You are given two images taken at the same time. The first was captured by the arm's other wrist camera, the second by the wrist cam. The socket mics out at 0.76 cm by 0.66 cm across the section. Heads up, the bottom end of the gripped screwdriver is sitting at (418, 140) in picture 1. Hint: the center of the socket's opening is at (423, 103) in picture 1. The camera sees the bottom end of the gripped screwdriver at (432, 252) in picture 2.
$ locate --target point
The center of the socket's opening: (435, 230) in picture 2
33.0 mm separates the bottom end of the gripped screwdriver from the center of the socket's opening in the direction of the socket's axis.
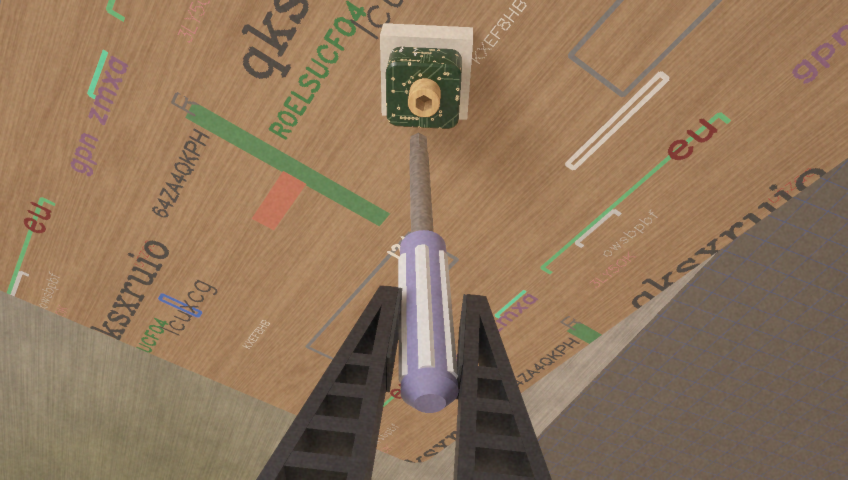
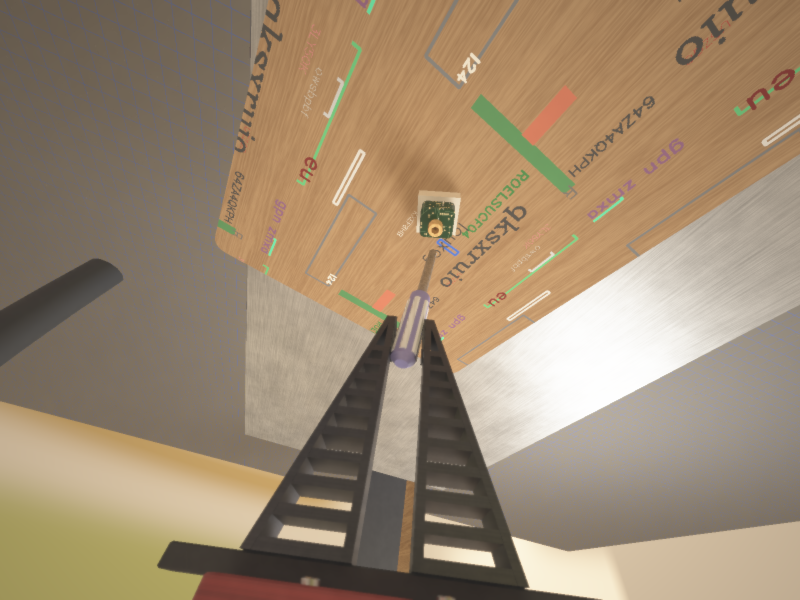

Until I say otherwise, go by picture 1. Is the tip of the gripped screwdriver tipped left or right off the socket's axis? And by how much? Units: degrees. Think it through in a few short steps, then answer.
Tip at (418, 140)
50 mm back along its center line: (422, 227)
If it were straight, that would be at (406, 227)
The difference has a component of 15.3 px right
At about 3.33 px/mm, that's 15.3 / 3.33 = 4.6 mm
Its back end leans asin(4.6 / 50) = 5° that way, so its tip points left
Final answer: left, 5°

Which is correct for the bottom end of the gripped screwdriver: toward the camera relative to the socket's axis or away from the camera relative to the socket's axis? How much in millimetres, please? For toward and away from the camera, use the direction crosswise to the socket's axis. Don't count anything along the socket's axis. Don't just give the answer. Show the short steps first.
Picture 1: tip at (418, 140), socket at (423, 103)
Picture 2: tip at (432, 252), socket at (435, 230)
Let g be the gap along the axis, d the offset away from picture 1's camera, and s the offset to the right in picture 1
s ≈ -0.3 mm
In picture 1 it looks 13.1 mm out along the axis: 0.47 g + 0.88 d = 13.1
In picture 2 it looks 17.3 mm out along the axis: 0.45 g - 0.89 d - 0.08 s = 17.3
Solving: g = 33.0 mm, d = -2.7 mm
Final answer: toward, 2.7 mm

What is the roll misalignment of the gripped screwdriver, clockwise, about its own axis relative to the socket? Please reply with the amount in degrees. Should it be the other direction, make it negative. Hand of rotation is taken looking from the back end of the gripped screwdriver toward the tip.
2
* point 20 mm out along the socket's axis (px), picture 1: (420, 128)
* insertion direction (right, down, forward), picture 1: [0.06, -0.64, 0.76]
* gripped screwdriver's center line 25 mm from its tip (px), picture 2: (428, 269)
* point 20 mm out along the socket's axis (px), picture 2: (434, 241)
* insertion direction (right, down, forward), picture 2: [0.12, -0.64, 0.76]
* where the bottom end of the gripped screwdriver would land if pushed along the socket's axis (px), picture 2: (434, 233)
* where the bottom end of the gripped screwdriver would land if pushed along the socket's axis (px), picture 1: (423, 97)

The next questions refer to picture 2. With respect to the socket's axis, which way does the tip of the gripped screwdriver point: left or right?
right

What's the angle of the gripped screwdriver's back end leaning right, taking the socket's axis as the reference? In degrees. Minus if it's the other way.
-5
